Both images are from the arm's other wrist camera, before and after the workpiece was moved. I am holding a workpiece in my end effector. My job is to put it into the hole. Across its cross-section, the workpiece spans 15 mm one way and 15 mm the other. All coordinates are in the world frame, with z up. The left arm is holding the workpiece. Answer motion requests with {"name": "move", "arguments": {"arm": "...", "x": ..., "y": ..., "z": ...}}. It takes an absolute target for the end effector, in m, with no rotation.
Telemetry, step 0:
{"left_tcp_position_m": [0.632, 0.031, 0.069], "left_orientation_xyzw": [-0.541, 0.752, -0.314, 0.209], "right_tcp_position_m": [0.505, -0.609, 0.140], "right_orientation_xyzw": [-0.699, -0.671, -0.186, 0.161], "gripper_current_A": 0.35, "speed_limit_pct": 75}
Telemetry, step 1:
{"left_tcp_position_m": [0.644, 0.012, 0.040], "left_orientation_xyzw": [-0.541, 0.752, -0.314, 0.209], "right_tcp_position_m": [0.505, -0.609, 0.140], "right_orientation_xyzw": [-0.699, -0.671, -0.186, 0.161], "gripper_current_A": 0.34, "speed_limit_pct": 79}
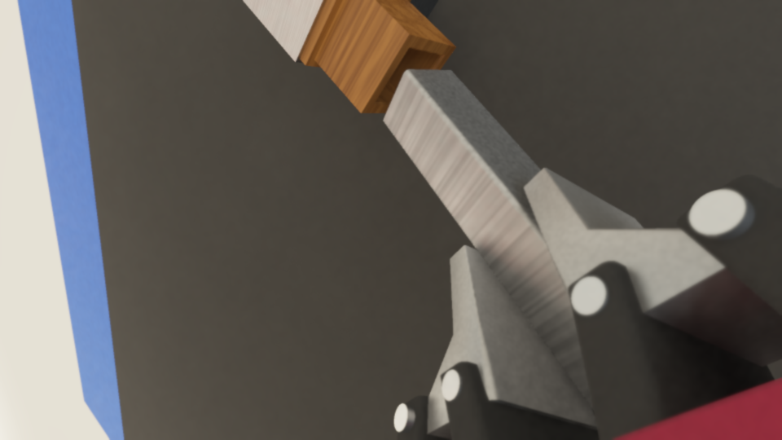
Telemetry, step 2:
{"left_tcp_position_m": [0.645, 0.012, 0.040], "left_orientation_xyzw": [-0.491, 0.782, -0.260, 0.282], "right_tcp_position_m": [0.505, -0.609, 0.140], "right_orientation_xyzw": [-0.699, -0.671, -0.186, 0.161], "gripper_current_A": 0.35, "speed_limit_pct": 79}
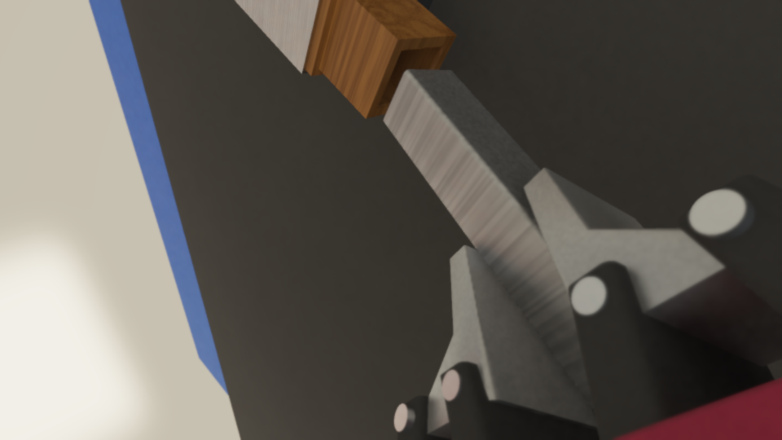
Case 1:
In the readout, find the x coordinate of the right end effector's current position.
0.505 m
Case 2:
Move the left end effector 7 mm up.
{"name": "move", "arguments": {"arm": "left", "x": 0.645, "y": 0.012, "z": 0.047}}
